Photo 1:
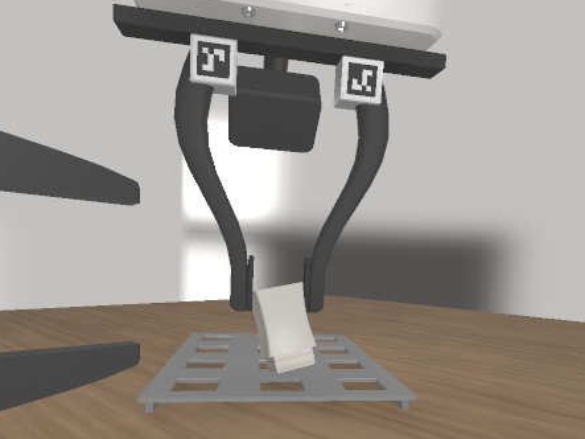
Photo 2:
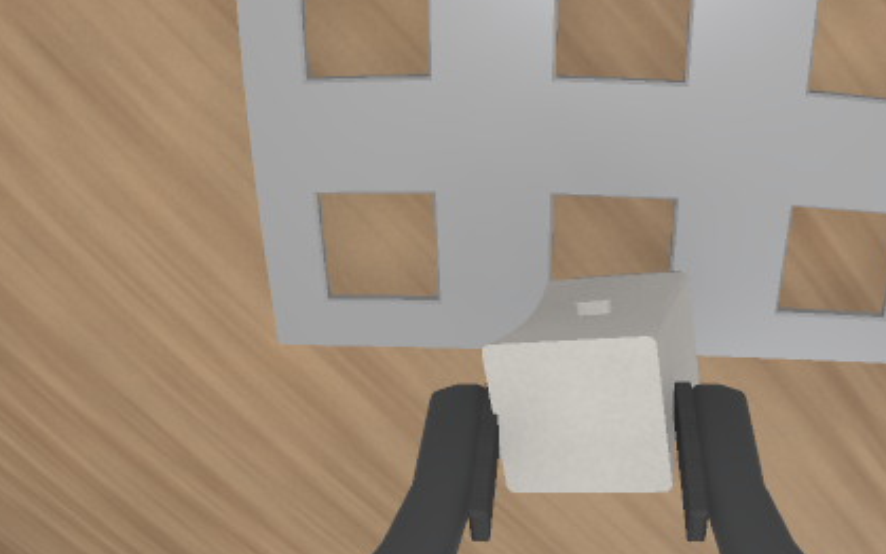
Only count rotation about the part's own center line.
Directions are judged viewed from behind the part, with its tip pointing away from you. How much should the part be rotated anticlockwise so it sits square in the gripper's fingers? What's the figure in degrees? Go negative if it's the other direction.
-7.9
